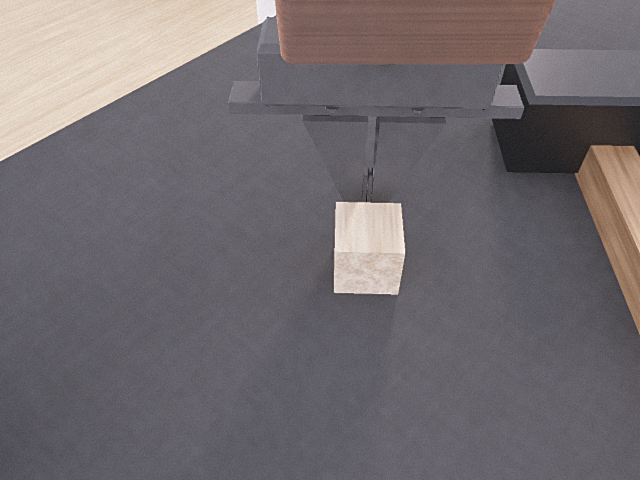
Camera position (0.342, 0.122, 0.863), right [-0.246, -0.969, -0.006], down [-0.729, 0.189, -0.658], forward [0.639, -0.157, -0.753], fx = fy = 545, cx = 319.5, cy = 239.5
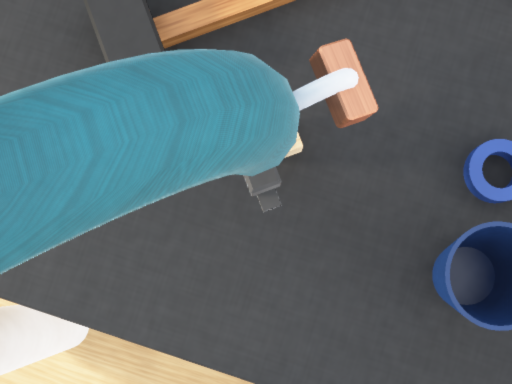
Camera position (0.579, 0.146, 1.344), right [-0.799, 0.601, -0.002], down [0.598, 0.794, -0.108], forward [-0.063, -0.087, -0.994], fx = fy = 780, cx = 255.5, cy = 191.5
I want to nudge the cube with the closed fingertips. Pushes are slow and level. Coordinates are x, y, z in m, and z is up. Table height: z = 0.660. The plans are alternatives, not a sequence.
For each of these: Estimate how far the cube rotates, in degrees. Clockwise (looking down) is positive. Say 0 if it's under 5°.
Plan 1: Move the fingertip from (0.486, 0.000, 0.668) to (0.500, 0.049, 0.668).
-37
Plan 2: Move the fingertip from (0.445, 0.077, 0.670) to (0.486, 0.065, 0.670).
0
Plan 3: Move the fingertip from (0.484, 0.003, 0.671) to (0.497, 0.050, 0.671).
-27
